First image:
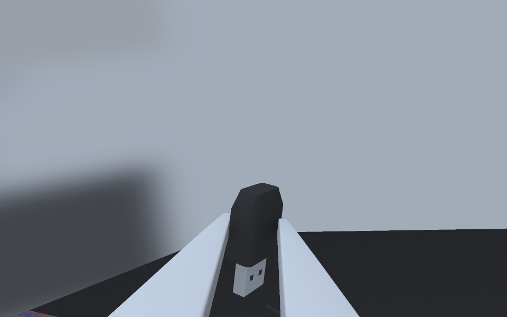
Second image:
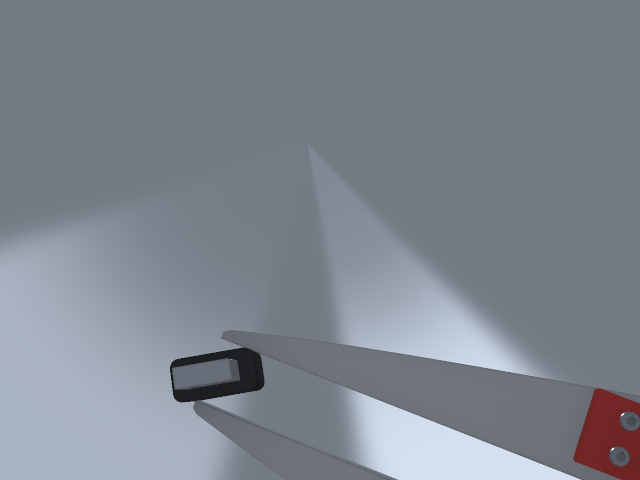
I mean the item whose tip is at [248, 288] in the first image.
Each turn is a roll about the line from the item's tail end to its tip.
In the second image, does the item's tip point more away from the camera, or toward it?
Toward

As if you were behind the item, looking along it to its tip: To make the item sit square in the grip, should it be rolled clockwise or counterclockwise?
Counterclockwise
